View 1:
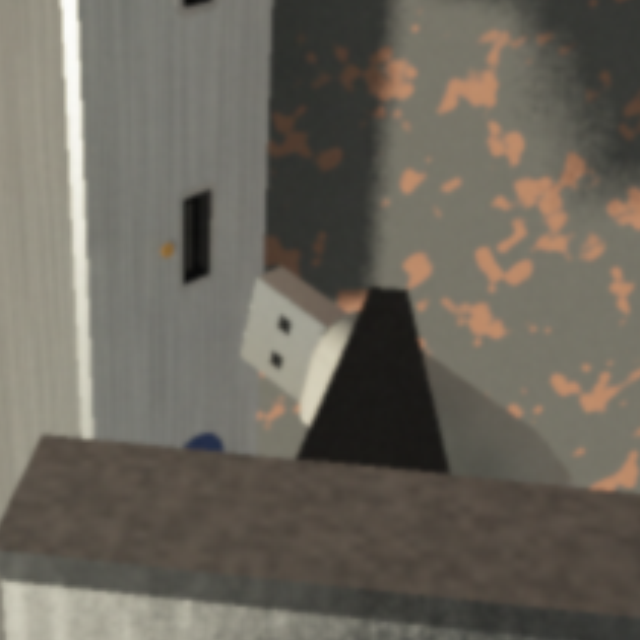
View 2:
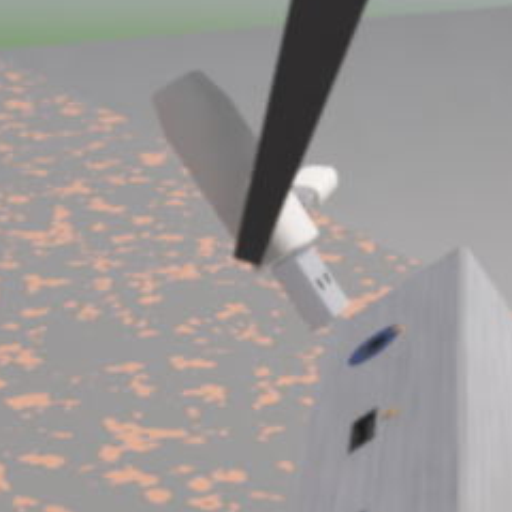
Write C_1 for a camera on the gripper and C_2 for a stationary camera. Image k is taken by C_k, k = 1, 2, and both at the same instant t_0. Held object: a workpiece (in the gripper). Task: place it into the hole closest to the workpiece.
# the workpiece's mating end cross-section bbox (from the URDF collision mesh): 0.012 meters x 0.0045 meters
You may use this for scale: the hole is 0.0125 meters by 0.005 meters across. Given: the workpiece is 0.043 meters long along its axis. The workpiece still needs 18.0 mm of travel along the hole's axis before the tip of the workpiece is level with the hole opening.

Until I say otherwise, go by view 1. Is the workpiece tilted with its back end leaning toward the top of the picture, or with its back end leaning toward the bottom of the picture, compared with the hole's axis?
Down
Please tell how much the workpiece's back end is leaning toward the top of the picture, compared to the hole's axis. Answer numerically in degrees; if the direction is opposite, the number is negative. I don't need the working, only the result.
-9
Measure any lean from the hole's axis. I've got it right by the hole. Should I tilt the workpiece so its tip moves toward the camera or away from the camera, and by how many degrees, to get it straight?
Tip away from the camera, 6°
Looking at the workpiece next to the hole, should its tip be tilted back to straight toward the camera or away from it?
Its tip should be tilted back away from the camera.
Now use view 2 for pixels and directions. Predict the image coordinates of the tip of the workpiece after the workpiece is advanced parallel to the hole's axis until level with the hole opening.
(397, 406)
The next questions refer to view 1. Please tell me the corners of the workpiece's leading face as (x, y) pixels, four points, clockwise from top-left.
(255, 276), (281, 264), (264, 343), (238, 356)
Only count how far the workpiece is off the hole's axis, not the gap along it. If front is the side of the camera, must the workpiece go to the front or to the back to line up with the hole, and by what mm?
To the back, 5 mm.
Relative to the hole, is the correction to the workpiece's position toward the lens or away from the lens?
Away from the lens
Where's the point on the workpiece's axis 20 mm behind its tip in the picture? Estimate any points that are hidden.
(384, 403)
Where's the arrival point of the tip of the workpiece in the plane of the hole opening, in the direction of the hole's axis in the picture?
(158, 260)
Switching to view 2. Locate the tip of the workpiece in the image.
(332, 318)
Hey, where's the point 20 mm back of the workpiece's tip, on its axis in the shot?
(260, 210)
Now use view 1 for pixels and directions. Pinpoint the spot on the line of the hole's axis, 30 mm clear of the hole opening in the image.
(374, 321)
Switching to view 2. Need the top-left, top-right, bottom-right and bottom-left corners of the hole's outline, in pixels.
(352, 422), (377, 406), (373, 439), (347, 455)
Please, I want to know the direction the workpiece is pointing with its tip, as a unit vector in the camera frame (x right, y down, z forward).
[0.54, 0.83, 0.13]
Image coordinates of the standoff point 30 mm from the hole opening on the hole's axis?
(250, 283)
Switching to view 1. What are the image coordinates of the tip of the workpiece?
(260, 311)
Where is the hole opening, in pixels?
(196, 237)
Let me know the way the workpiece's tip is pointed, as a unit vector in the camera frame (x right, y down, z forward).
[-0.71, -0.52, 0.48]
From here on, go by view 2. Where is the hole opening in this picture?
(362, 430)
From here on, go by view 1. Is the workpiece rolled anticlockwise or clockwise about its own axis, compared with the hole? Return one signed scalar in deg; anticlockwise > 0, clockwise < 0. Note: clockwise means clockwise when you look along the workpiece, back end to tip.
-1
